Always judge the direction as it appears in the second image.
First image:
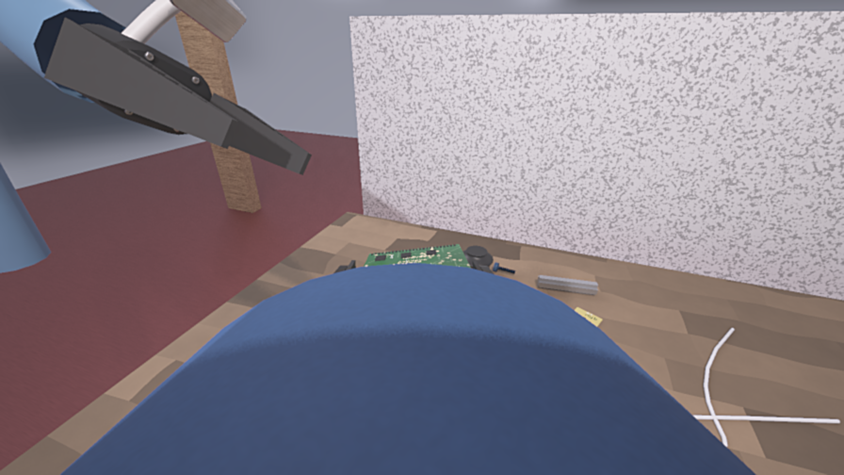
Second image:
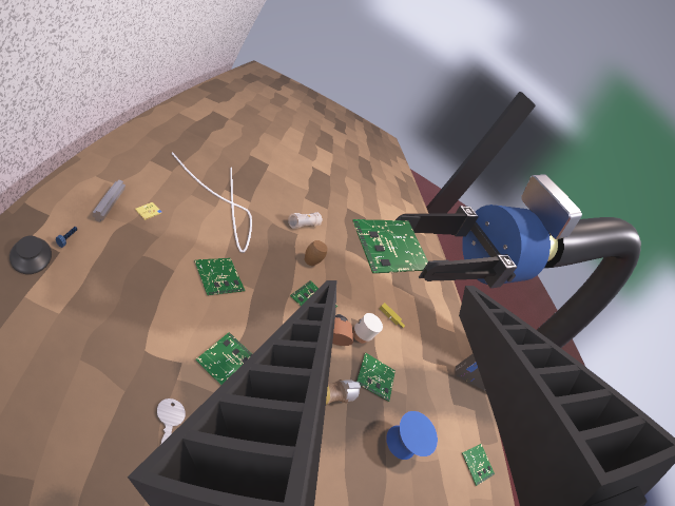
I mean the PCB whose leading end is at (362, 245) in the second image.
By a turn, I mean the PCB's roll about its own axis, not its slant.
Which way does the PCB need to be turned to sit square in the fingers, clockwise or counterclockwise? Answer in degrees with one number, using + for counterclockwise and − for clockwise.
7
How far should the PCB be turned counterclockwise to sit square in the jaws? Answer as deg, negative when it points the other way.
7
